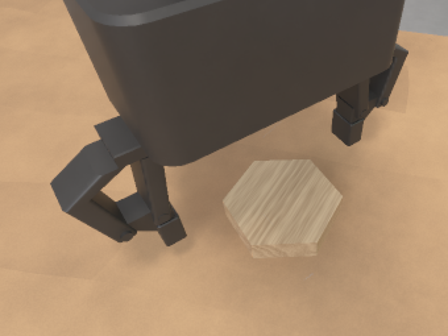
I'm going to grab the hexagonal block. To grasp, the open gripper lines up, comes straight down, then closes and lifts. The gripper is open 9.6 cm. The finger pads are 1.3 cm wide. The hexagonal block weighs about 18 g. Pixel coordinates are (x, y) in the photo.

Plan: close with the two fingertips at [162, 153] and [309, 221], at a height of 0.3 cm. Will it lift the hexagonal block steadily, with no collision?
No.
